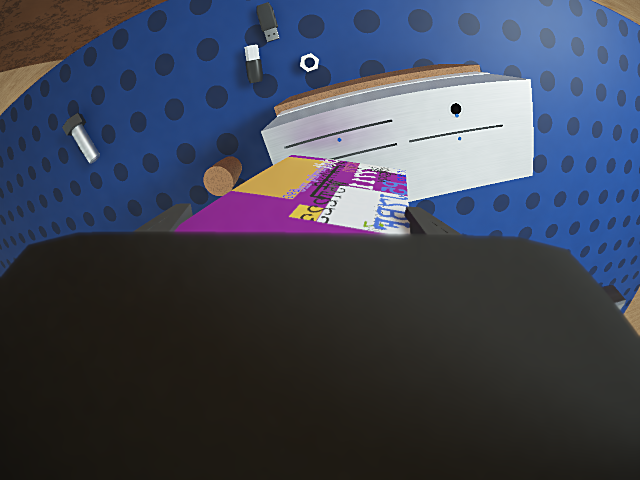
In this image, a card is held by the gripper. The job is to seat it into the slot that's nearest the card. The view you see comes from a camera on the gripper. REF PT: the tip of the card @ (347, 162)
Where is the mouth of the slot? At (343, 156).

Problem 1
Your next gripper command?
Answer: Swing the card's back end 12° to the right and 7° away from the viewer, pivoting on its leading end. Turn it 20° anticlockwise, as seen from its back end. Shift the card 1.2 mm to the left. Then guide it straight in.

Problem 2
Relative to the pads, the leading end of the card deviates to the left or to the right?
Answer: right
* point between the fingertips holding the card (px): (298, 216)
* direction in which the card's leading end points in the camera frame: [0.21, -0.46, 0.86]
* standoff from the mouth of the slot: 10.8 mm
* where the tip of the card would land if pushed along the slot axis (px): (346, 155)
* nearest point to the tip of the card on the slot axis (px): (344, 162)
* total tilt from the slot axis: 14°
